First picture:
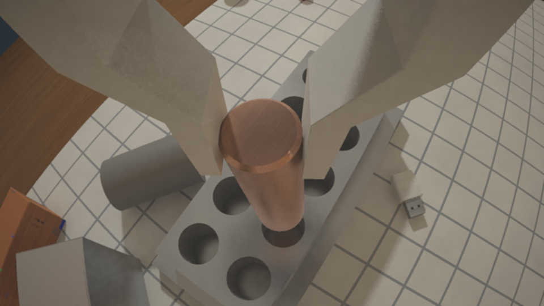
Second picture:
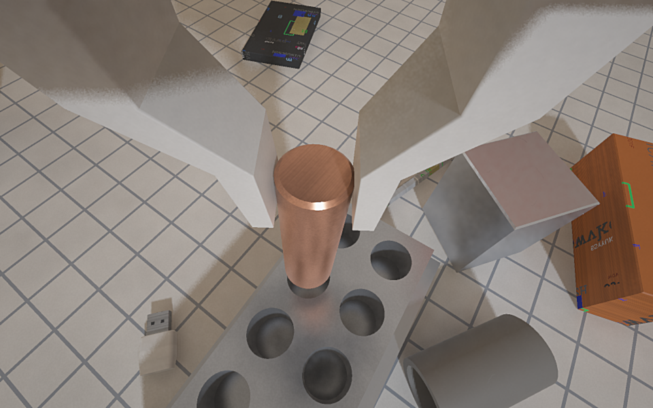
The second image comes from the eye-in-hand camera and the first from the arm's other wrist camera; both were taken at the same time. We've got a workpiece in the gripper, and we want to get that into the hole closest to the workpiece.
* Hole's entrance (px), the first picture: (283, 226)
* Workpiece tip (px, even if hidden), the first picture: (280, 208)
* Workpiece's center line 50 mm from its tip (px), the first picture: (267, 162)
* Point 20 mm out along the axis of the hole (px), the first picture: (282, 215)
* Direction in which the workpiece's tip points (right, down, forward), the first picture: [0.09, 0.44, 0.89]
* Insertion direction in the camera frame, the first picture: [0.05, 0.46, 0.89]
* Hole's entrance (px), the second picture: (308, 276)
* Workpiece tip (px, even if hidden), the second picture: (308, 266)
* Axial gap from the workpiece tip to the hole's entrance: 23.2 mm
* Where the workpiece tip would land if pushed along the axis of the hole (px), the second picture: (309, 280)
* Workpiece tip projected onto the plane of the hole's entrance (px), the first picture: (282, 222)
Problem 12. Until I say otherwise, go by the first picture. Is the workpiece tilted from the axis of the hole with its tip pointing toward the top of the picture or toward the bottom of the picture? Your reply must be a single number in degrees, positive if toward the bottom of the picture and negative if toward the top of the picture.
-1
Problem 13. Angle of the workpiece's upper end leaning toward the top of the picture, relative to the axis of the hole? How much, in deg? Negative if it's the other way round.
-1
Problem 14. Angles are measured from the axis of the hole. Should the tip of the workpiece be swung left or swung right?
It should be swung left.
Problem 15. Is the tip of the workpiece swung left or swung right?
It's swung right.
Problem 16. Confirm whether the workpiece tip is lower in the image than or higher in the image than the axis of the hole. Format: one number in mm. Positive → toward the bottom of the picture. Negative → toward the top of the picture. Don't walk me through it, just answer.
-2.2
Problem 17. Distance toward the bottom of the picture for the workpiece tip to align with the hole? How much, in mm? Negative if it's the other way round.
2.2
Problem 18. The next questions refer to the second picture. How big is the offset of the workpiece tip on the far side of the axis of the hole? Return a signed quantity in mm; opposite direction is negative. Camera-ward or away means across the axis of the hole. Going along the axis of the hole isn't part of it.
-2.2
